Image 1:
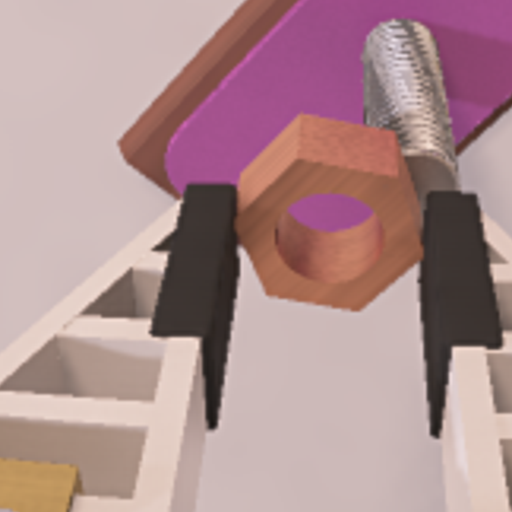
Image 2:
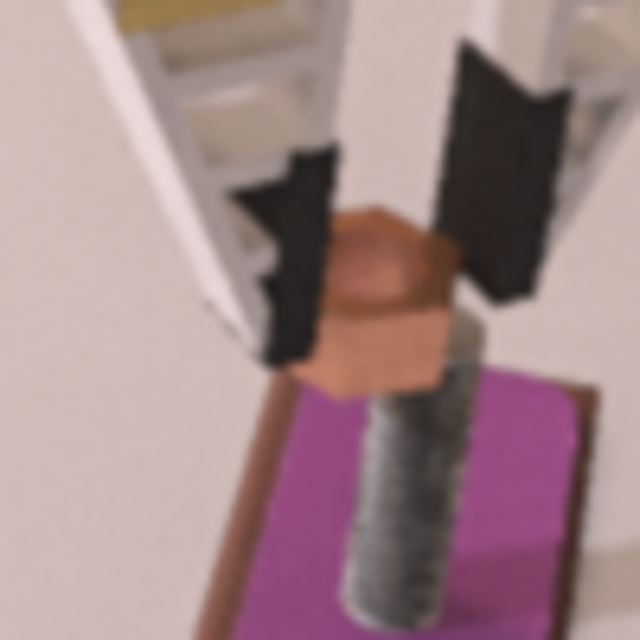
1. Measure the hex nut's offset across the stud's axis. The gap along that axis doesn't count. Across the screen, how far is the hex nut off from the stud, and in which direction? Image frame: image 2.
8.3 mm to the left

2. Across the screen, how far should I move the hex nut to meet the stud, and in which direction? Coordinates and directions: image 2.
8.3 mm to the right

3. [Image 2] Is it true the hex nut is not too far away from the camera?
Yes
